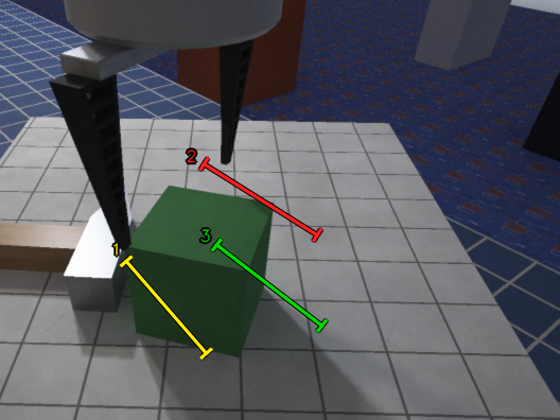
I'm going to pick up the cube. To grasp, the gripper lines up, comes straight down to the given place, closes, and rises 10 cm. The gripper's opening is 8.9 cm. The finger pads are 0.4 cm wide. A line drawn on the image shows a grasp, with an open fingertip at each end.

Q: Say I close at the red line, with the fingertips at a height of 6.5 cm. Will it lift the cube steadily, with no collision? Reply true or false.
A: false
